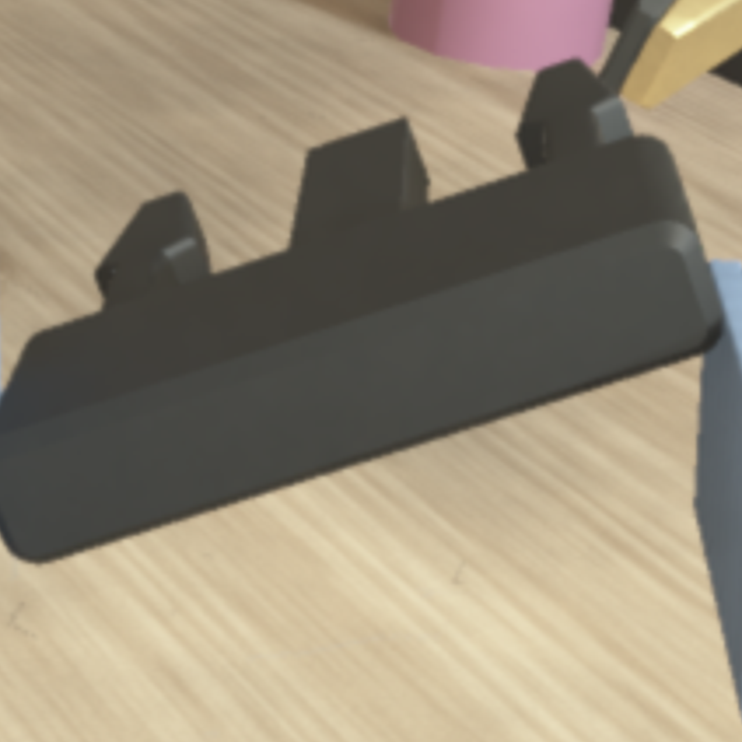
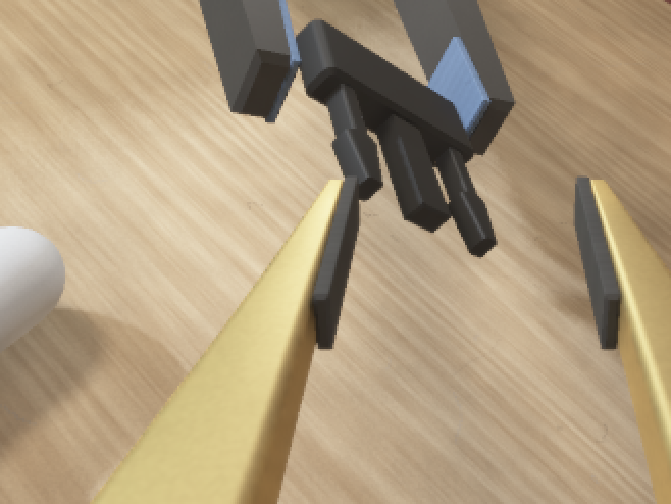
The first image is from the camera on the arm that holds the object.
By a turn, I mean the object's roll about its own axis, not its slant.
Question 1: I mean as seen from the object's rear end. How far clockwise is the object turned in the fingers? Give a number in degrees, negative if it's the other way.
-20

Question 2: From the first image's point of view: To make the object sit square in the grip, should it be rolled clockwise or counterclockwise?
Clockwise
